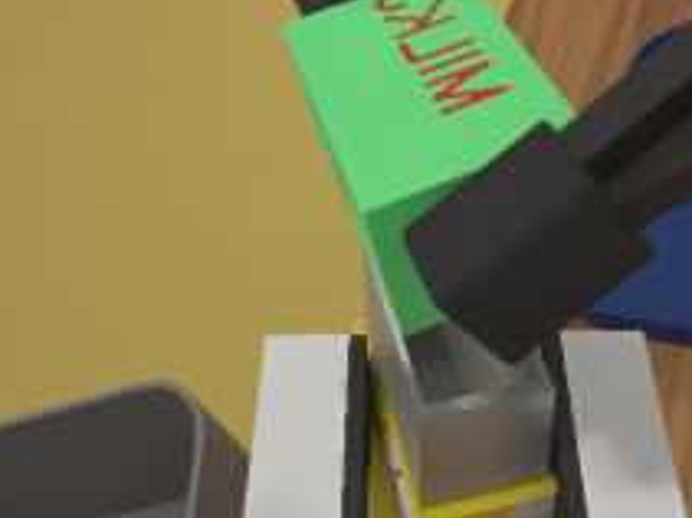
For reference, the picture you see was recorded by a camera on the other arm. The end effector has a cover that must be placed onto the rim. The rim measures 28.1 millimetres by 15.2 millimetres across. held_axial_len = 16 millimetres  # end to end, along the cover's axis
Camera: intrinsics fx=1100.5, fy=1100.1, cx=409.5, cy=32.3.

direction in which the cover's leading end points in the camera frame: [0.21, 0.81, 0.54]
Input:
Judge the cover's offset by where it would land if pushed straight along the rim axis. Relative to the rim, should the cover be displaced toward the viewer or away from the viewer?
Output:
Away from the viewer
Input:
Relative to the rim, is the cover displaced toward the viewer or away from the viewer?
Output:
Toward the viewer
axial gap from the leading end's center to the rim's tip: 20 mm
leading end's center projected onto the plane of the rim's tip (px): [446, 323]
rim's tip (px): [451, 307]
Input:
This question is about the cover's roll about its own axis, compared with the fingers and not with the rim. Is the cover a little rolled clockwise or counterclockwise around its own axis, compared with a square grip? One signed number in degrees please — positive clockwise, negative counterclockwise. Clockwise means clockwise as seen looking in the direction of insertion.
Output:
0
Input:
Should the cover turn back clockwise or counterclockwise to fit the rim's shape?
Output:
clockwise
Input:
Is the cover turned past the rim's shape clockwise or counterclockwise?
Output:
counterclockwise
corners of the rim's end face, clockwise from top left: [362, 237], [478, 215], [555, 389], [419, 420]
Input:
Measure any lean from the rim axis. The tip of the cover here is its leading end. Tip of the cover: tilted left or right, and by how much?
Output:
Right by 12°
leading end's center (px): [447, 190]
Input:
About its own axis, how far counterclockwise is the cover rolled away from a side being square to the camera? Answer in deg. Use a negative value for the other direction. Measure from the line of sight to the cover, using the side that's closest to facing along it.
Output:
9
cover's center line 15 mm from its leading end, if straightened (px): [449, 75]
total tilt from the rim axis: 12°
